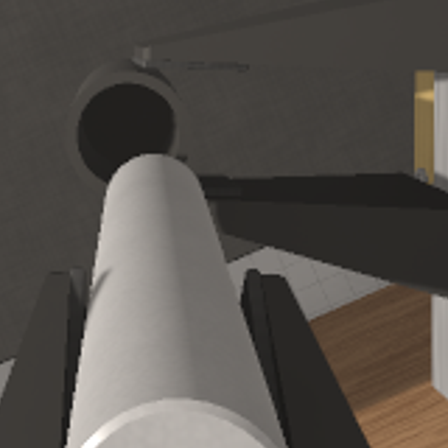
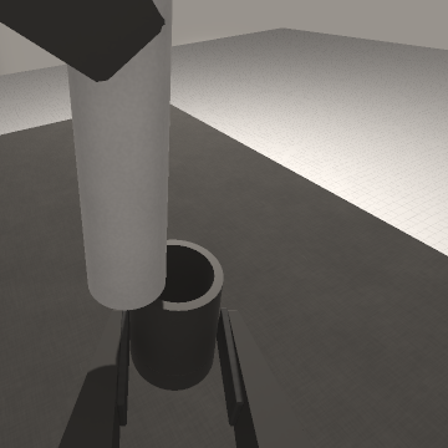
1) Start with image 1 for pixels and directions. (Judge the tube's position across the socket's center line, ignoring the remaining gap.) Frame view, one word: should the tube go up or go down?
up
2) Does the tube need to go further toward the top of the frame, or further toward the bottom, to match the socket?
Further toward the top
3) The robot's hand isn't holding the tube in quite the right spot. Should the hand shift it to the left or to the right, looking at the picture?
It should shift it to the left.
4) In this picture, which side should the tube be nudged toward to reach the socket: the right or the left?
It should be nudged toward the left.
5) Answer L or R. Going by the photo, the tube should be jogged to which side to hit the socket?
L
